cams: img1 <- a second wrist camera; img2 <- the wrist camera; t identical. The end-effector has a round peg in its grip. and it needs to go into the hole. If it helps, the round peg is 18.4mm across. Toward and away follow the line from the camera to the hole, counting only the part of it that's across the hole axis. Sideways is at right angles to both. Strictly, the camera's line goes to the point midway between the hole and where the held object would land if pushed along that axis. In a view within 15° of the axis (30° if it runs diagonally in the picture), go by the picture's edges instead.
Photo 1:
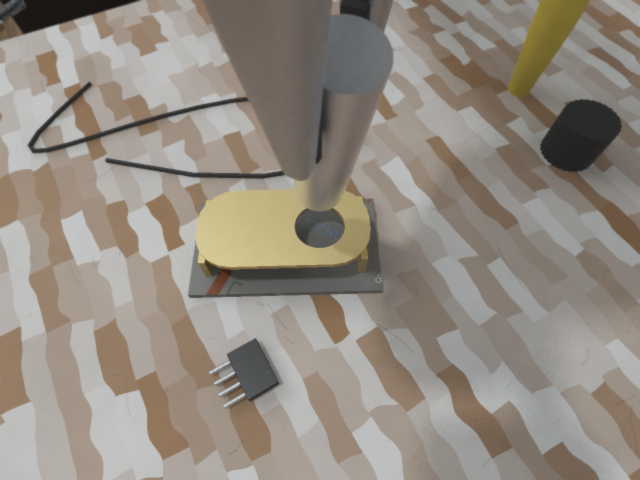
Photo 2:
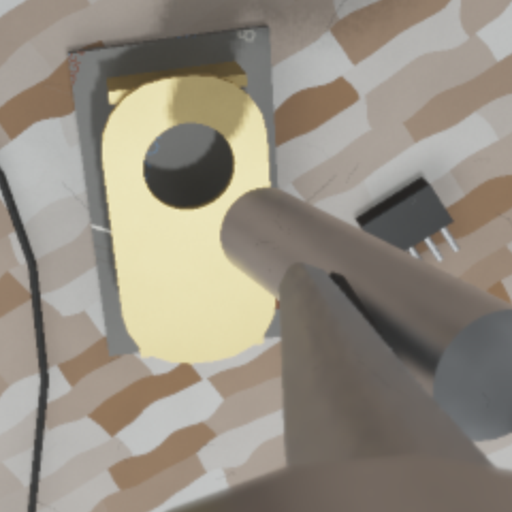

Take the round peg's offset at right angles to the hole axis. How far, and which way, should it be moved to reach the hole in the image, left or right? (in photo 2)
9.0 mm left

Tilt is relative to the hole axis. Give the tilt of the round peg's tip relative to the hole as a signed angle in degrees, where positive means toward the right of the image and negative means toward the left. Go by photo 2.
-15°

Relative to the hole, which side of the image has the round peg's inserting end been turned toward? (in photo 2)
Left
